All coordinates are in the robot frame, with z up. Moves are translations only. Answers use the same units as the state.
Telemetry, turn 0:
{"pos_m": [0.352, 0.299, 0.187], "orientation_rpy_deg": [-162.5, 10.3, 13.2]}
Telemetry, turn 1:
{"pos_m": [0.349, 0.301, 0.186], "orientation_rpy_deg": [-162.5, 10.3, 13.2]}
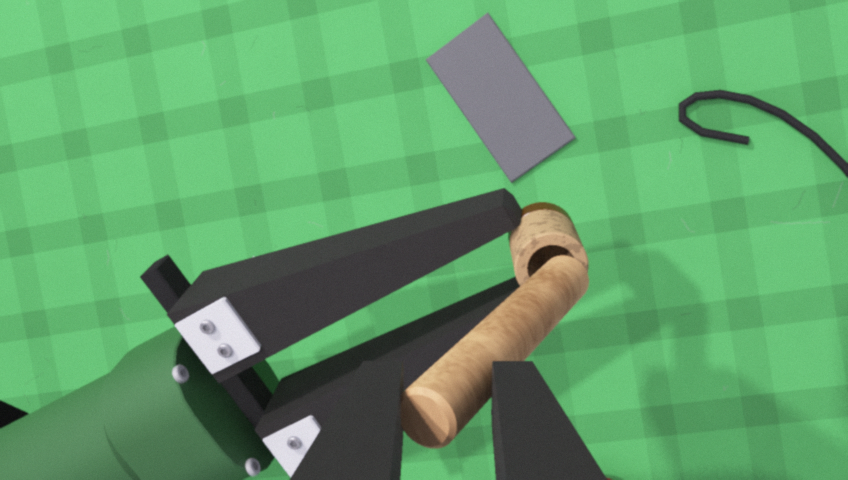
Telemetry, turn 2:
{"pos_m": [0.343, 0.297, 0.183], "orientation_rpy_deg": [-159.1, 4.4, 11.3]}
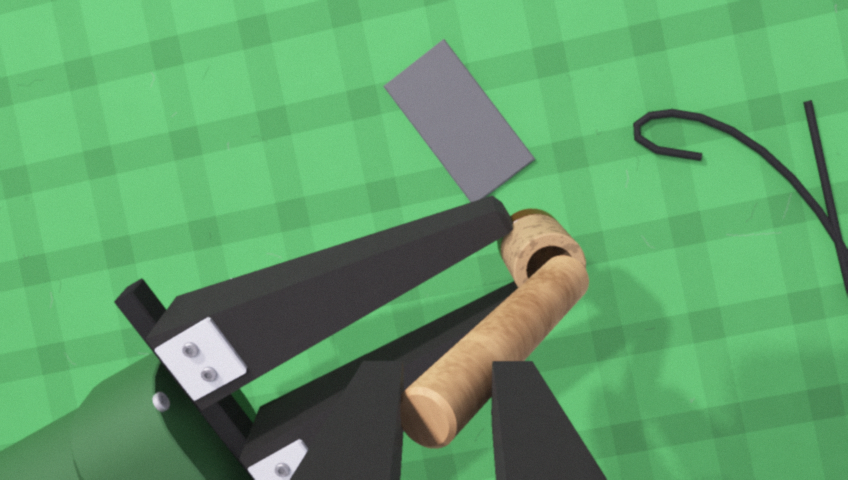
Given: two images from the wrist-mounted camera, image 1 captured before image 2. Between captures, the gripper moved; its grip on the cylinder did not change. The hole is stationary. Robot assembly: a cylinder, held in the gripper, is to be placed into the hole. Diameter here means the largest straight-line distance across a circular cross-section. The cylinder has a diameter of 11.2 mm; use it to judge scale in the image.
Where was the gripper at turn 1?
[0.349, 0.301, 0.186]
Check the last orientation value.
[-159.1, 4.4, 11.3]
